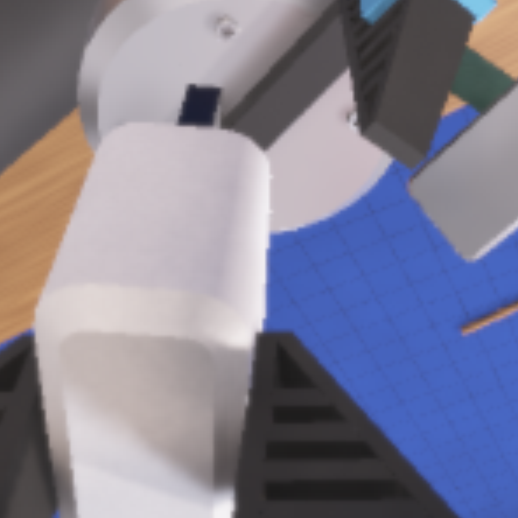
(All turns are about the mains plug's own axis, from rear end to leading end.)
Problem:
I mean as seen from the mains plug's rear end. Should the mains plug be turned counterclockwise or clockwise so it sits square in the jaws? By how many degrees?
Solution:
6.2° counterclockwise
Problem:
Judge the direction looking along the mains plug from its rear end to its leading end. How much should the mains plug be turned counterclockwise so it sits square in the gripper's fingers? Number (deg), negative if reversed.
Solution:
6.2
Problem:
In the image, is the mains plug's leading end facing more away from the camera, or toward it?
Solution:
Away
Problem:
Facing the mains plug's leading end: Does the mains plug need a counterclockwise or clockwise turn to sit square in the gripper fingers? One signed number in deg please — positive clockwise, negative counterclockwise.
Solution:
6.2
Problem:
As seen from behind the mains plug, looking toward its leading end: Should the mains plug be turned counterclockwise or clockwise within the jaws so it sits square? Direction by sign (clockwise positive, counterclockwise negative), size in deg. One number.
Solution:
-6.2
